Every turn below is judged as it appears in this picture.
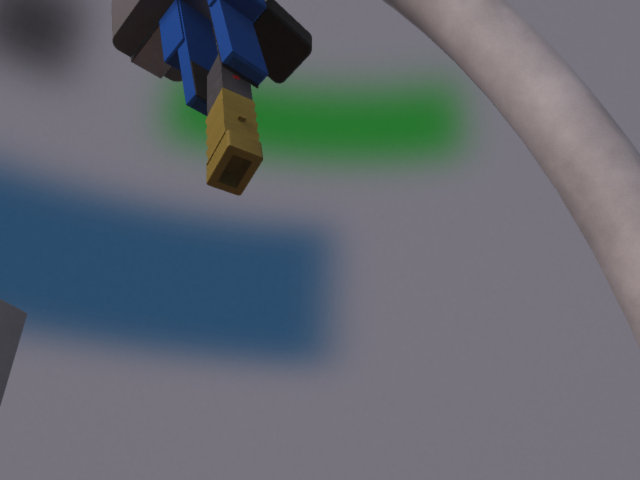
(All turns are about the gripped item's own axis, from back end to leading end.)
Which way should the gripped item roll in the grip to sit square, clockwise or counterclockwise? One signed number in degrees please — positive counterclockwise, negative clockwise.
-12.2
